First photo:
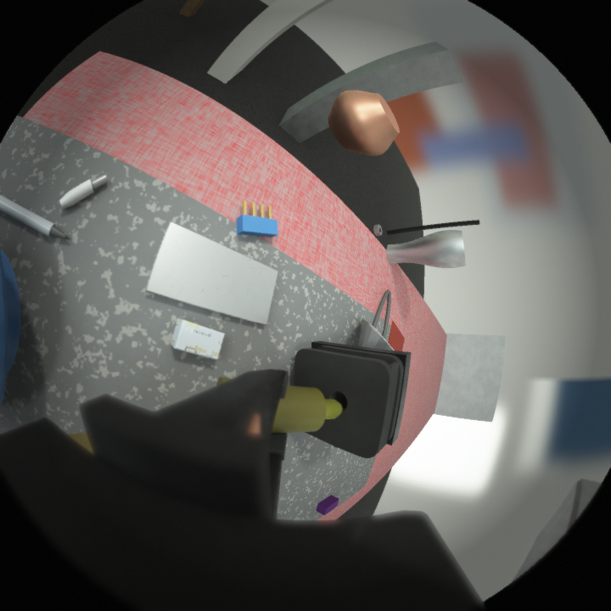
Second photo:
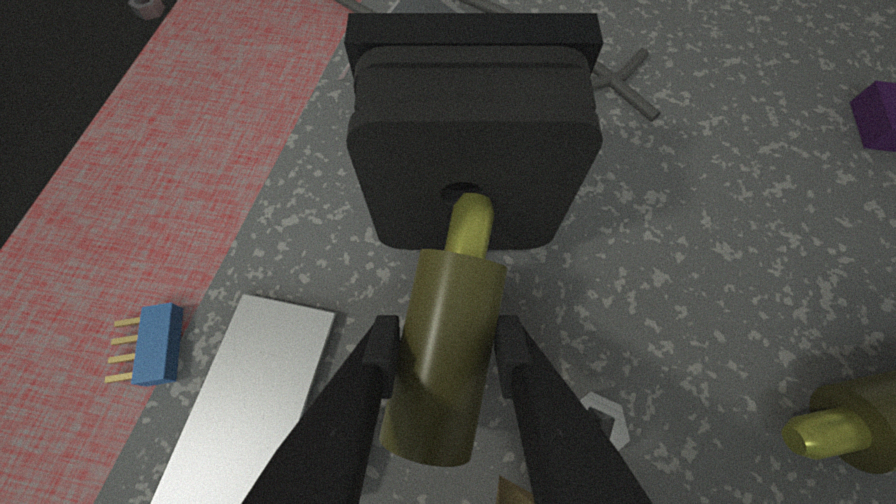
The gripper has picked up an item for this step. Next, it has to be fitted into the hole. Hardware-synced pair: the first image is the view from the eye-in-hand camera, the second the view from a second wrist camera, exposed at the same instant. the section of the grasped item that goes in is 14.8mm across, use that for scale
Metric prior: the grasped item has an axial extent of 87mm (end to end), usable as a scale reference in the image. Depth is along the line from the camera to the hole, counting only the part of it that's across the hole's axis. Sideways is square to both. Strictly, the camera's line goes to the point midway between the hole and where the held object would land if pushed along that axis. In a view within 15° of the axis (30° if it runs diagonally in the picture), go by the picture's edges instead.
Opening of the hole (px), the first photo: [338, 401]
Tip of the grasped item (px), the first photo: [337, 408]
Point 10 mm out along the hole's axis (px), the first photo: [330, 405]
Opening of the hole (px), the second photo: [462, 195]
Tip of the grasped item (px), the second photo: [476, 197]
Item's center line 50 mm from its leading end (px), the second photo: [448, 335]
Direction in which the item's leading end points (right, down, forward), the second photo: [0.21, -0.97, 0.12]
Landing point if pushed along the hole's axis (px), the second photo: [476, 192]
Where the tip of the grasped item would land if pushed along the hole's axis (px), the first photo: [339, 408]

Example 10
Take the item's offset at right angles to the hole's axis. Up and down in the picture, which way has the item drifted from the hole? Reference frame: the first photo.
Down

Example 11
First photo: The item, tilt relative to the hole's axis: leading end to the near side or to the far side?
Near side

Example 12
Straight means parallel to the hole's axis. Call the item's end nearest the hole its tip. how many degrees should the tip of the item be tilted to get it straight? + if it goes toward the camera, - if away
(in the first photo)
-6°

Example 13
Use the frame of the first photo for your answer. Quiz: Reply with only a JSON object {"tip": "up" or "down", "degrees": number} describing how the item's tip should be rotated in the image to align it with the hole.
{"tip": "up", "degrees": 20}

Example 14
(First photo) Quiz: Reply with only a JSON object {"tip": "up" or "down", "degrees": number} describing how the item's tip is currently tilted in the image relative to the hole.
{"tip": "down", "degrees": 20}

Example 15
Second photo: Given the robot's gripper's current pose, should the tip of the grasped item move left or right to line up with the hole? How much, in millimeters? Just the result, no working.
Left, 5.3 mm
